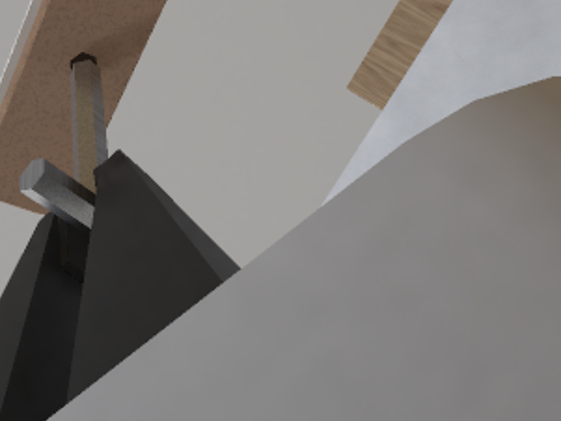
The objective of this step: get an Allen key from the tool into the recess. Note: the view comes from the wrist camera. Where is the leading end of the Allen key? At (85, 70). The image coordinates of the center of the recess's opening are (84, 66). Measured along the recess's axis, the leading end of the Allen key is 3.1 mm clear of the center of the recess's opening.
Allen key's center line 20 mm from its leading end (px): (88, 120)
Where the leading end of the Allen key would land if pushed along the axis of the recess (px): (84, 66)

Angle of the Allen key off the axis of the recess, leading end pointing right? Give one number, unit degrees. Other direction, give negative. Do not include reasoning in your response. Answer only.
4.4

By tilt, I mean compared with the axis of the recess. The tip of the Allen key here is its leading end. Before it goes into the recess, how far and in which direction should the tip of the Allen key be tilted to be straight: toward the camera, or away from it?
16.1° away from the camera

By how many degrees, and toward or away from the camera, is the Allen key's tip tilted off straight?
16.1 degrees, toward the camera.

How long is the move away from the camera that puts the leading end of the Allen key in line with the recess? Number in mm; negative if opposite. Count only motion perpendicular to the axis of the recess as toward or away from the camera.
0.0

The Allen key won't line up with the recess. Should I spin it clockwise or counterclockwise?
Spin it 22.3° counterclockwise.

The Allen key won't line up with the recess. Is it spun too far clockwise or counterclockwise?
It's spun 22.3° too far clockwise.
